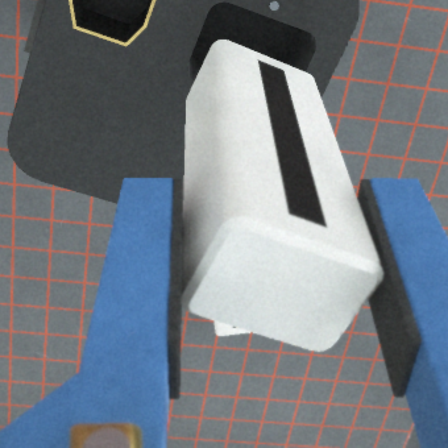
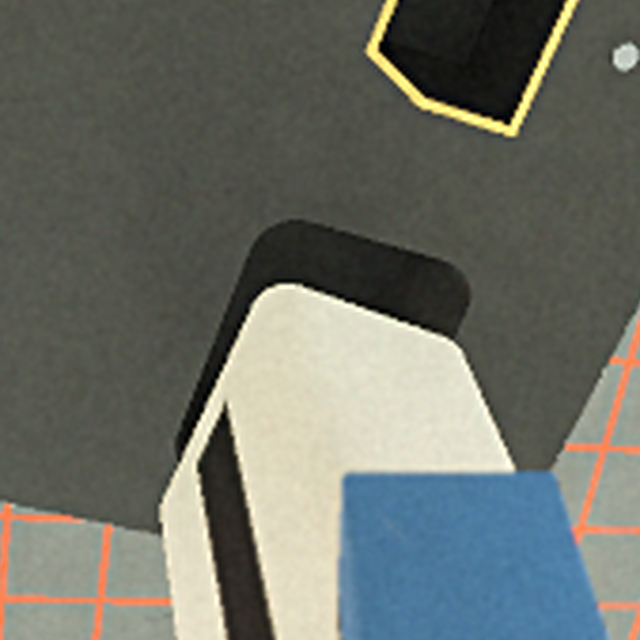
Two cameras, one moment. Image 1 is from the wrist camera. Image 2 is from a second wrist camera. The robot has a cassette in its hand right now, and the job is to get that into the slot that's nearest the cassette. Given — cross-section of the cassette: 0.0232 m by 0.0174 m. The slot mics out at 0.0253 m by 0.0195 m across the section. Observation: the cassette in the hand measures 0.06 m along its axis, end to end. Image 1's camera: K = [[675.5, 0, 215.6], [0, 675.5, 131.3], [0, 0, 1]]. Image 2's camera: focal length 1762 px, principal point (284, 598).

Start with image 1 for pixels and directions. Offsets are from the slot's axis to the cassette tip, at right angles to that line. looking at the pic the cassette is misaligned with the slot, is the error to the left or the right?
to the left

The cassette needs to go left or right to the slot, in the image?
Right

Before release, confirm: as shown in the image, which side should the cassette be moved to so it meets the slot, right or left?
Right

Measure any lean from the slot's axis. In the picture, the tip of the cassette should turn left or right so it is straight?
left

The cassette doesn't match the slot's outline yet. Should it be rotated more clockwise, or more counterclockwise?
It should be rotated more counterclockwise.

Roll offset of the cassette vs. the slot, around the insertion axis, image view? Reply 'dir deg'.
cw 3

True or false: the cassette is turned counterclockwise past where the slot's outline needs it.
False

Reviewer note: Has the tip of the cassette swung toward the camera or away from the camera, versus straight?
The tip has swung 3° toward the camera.

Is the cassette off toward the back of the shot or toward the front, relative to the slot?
Toward the back

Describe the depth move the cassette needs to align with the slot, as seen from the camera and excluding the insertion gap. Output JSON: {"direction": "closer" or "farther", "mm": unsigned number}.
{"direction": "closer", "mm": 2.8}

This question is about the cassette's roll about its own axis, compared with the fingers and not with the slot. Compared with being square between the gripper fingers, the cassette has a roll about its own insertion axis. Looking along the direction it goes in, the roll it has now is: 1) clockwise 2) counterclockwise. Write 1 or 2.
1
